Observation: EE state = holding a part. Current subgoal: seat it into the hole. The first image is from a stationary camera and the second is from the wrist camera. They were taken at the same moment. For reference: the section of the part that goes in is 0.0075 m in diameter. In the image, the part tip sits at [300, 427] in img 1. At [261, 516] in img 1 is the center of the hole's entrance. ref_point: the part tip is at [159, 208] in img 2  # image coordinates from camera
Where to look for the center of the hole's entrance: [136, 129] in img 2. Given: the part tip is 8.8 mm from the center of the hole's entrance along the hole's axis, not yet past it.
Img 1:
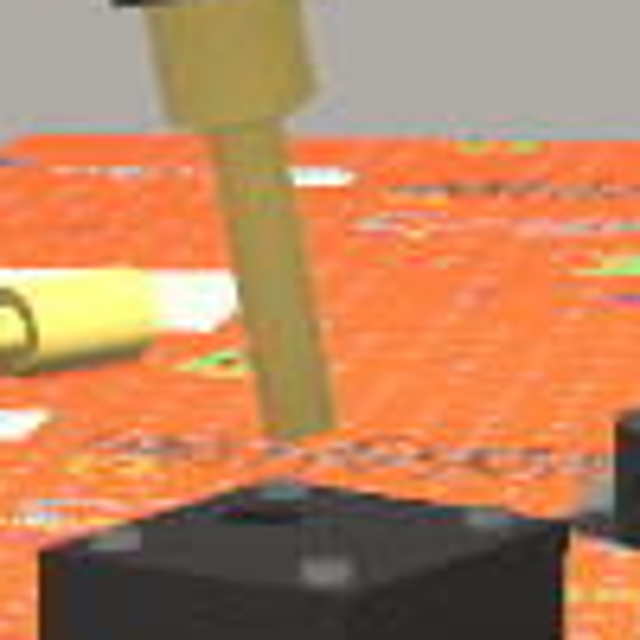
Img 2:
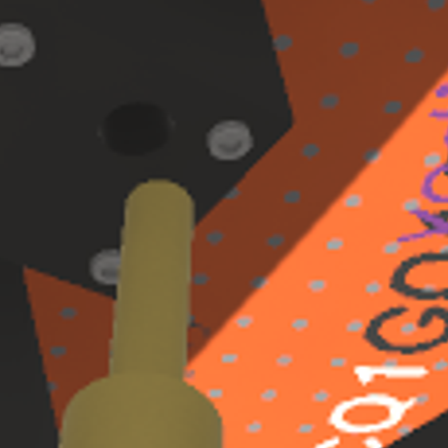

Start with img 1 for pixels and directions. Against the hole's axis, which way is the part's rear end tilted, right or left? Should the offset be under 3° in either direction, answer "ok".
Left

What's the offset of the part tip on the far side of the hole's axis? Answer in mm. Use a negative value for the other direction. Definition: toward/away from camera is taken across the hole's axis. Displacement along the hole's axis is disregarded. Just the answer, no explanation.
+1.7

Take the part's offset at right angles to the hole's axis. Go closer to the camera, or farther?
Closer.

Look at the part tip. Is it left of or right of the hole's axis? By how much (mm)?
3.9 mm right

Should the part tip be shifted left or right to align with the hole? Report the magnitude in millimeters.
3.9 mm left

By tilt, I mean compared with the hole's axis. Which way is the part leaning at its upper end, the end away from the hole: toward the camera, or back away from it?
Toward the camera
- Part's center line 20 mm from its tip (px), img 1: [265, 241]
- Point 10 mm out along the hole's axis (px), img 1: [261, 418]
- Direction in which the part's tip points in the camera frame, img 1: [0.22, 0.93, 0.30]
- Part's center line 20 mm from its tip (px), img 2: [150, 327]
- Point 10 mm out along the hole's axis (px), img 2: [146, 192]
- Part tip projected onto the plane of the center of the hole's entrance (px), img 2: [150, 153]
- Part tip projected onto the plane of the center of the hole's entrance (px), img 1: [300, 512]

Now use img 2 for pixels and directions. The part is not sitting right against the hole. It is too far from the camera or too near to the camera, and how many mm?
Too far from the camera, by 4.1 mm.

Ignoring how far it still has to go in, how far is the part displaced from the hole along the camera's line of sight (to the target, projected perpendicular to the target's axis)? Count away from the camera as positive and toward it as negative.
+4.1 mm

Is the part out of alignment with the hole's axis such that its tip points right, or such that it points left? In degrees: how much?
8° right

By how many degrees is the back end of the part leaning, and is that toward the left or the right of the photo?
8°, toward the left.
